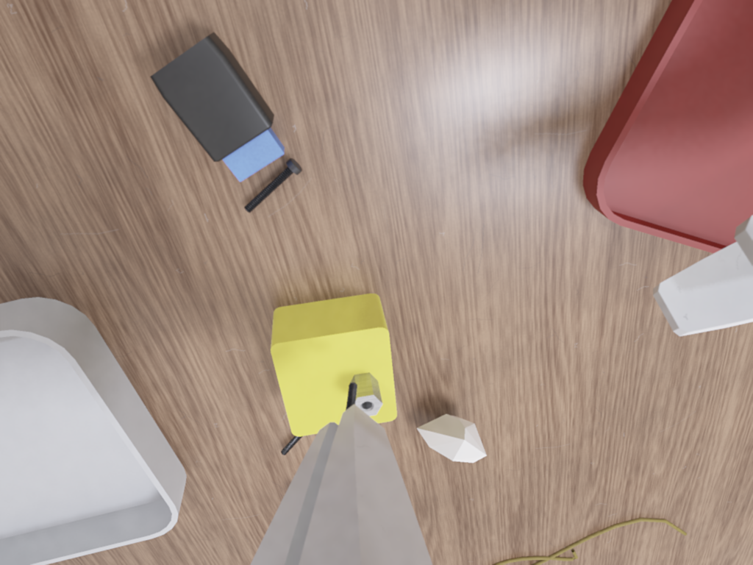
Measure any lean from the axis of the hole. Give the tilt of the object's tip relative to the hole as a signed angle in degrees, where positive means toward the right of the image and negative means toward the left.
+10°
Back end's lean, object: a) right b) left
b
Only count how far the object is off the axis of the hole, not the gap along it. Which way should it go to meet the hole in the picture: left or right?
Right
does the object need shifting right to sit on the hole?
yes
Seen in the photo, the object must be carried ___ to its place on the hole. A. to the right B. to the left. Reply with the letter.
A
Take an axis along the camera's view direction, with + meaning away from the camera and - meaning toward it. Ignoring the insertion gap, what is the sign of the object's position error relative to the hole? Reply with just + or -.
-
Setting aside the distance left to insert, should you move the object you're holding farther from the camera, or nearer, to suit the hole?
Farther
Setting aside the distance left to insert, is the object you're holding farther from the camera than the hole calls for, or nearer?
Nearer
